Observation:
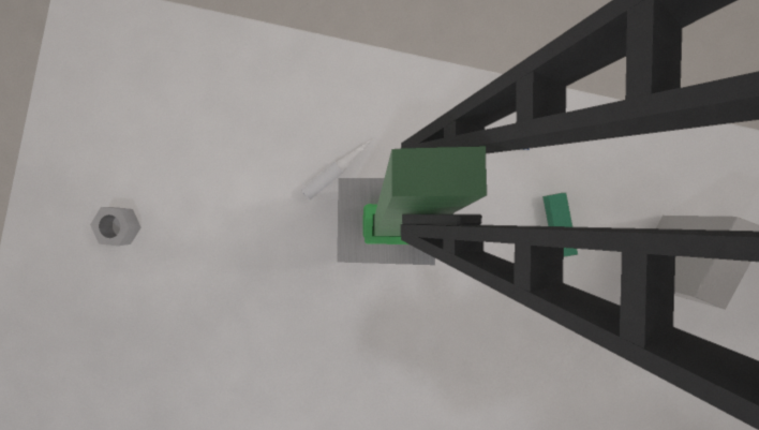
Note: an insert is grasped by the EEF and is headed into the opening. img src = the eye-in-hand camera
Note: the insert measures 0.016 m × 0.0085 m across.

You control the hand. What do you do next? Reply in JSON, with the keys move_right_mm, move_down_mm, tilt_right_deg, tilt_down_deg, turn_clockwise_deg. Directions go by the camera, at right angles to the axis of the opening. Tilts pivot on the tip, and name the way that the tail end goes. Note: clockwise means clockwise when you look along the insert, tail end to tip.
{"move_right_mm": -0.2, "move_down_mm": -0.1, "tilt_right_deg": -1, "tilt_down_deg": 8, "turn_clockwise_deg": 1}
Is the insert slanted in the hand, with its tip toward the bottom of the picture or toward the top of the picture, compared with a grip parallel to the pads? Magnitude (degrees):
8° down
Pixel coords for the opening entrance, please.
(391, 225)
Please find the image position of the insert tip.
(392, 226)
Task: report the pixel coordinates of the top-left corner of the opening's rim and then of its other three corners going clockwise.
(372, 214), (411, 214), (411, 237), (372, 236)
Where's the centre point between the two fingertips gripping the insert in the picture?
(413, 192)
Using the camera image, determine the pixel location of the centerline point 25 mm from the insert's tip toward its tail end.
(398, 220)
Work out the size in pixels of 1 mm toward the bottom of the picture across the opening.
2.2
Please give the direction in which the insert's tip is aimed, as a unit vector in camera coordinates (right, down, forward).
[0.11, 0.09, 0.99]
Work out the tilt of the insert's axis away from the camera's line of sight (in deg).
7
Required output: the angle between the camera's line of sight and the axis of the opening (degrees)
4
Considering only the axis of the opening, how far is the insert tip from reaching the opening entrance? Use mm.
Can't tell exactly from nearly end-on: probably 0 to 17 mm. A side view would help.
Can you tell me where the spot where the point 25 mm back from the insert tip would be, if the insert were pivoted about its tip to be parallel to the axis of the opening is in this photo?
(396, 229)
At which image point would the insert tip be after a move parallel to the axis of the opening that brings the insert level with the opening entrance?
(392, 225)
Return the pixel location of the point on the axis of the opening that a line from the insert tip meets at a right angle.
(392, 225)
